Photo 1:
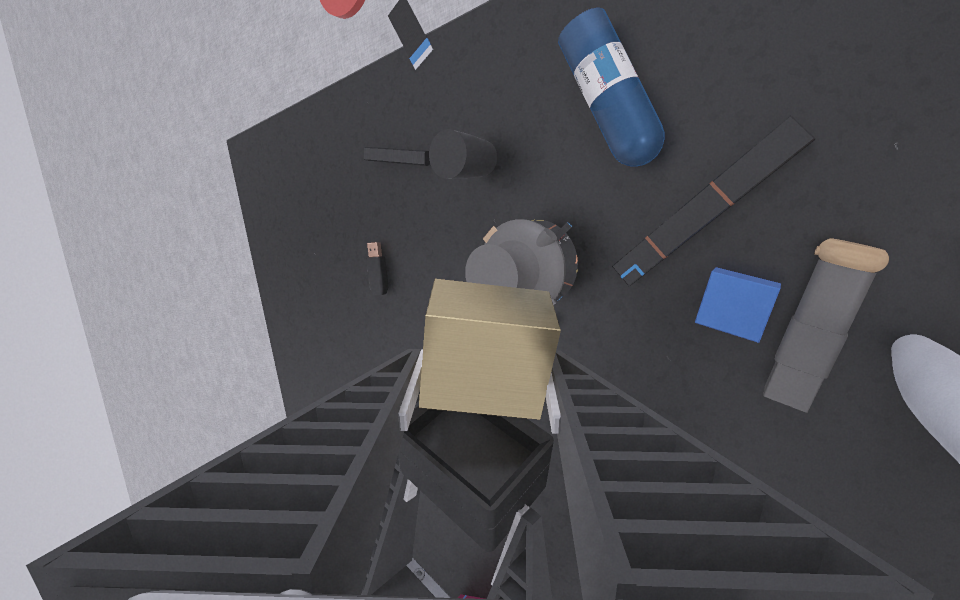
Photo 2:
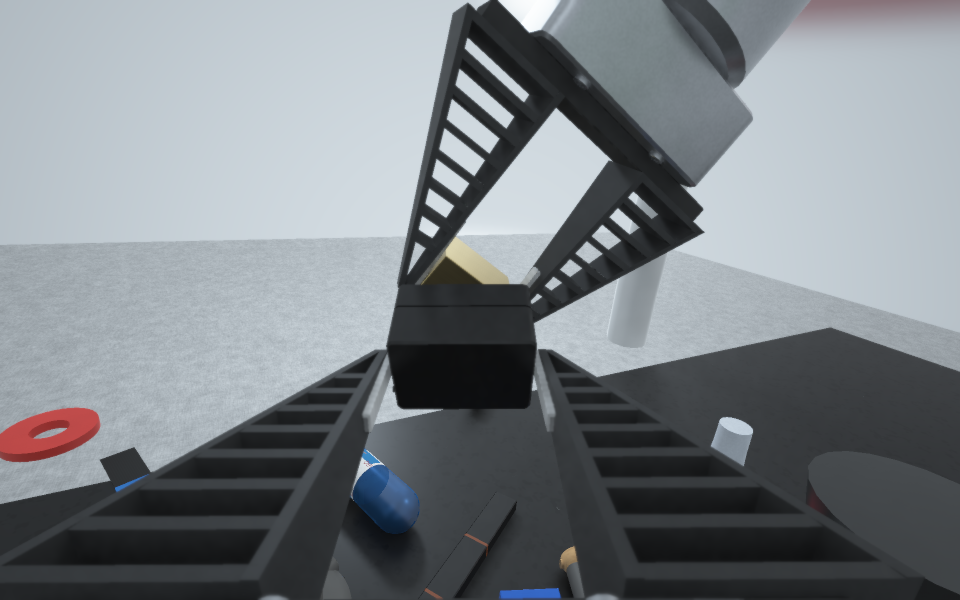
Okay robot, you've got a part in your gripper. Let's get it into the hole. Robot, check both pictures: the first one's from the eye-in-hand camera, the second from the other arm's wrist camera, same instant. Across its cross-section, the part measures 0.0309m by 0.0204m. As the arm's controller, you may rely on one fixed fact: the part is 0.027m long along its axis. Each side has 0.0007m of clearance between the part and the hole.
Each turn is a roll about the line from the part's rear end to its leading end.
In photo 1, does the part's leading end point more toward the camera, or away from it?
Away

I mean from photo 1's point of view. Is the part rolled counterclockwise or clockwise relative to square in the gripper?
Counterclockwise
